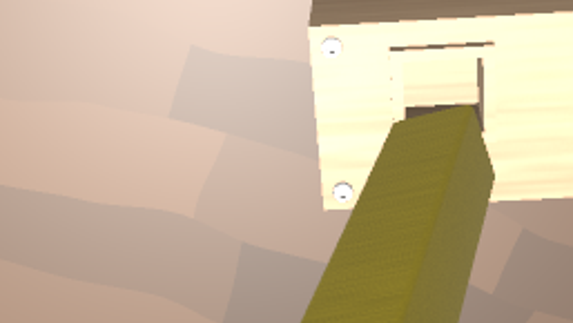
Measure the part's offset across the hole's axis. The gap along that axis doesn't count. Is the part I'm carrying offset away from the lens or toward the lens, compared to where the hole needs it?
It's offset away from the lens.
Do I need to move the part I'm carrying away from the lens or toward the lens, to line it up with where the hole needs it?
I need to move it toward the lens.
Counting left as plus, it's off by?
2 mm
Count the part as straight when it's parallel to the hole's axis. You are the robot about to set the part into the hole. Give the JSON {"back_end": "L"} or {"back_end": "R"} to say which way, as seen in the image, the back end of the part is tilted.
{"back_end": "L"}
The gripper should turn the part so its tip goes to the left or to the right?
So the tip goes to the left.
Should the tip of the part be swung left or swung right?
It should be swung left.
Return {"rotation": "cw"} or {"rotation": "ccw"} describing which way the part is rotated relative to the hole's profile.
{"rotation": "ccw"}
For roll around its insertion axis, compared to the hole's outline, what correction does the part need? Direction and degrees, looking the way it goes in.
Clockwise 16°
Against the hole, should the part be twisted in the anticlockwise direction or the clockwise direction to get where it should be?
clockwise
